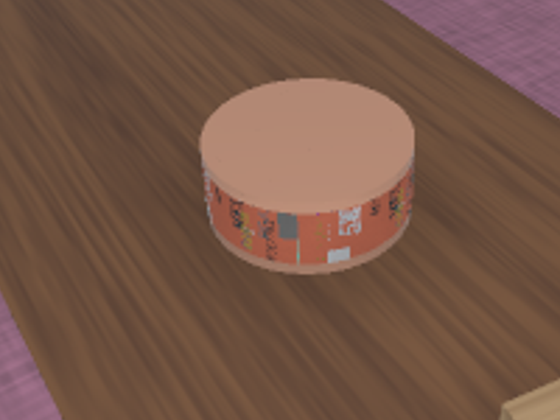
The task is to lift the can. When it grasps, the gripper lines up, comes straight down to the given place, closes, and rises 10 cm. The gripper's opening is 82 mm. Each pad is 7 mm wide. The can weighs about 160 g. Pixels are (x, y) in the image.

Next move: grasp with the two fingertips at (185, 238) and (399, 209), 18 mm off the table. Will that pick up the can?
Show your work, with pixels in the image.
Way in: a finger hits the can at (402, 166).
Answer: No
